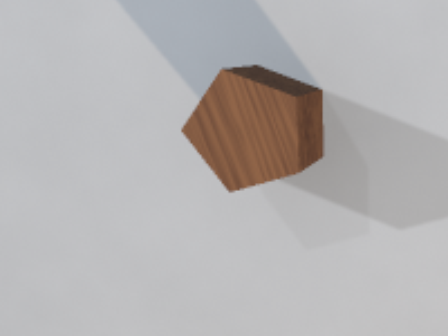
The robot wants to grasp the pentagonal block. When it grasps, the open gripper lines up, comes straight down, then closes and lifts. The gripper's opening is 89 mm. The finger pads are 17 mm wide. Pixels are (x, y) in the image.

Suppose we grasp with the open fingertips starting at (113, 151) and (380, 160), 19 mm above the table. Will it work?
Yes.
